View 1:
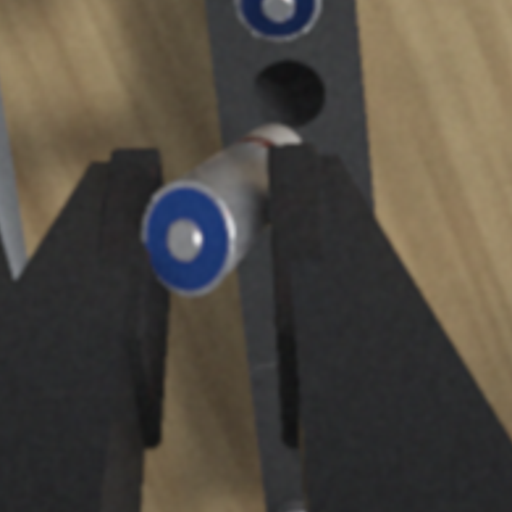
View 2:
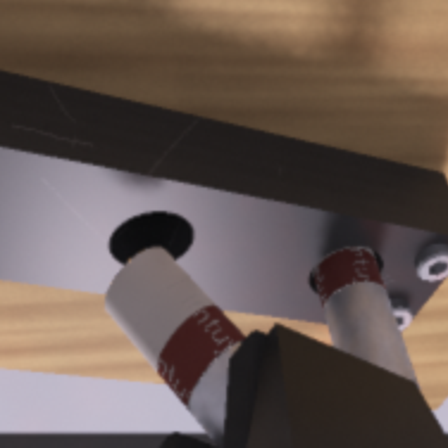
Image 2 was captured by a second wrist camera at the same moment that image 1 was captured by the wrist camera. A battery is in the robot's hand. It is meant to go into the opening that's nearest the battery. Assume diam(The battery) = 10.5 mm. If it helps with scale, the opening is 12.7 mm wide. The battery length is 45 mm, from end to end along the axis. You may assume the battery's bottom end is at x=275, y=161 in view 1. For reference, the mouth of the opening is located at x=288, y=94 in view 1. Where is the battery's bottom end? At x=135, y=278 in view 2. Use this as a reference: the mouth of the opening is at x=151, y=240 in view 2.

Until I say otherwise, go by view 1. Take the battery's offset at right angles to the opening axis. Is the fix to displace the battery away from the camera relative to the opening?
No

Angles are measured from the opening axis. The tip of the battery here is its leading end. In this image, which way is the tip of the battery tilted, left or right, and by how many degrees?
Right, 12.7 degrees

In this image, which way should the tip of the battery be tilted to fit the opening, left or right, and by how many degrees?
Left, 12.7 degrees

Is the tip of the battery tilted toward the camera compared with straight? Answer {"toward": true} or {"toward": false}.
{"toward": false}

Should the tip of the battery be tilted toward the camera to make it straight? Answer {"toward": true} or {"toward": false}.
{"toward": true}
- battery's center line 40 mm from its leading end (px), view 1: x=197, y=228
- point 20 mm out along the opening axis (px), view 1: x=297, y=184
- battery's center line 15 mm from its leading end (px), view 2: x=206, y=359
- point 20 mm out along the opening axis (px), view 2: x=163, y=371
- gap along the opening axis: 9 mm
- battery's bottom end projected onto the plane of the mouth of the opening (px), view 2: x=131, y=221
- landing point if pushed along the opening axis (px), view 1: x=272, y=121

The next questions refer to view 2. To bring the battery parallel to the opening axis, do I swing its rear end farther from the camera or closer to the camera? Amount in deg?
closer, 2.1°

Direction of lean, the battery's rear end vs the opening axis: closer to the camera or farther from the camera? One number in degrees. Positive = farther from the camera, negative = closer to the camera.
2.1
